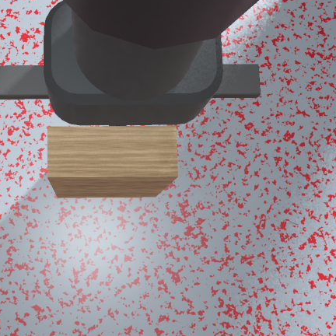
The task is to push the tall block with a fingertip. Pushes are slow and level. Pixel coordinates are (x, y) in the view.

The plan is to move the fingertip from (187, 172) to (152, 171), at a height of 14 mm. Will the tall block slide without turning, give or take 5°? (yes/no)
yes
